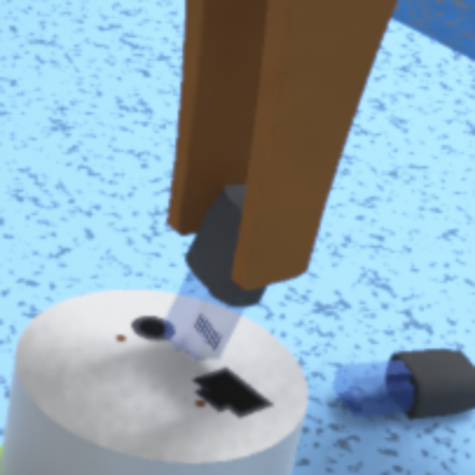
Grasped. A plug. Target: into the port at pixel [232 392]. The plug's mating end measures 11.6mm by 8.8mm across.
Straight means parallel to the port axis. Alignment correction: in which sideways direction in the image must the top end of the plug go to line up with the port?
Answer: Left
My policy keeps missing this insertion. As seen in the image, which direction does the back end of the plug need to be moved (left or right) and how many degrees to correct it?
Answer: Left, 14 degrees
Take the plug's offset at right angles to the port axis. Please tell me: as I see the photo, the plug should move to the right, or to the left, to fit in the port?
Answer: To the right
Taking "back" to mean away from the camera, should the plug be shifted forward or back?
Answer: forward
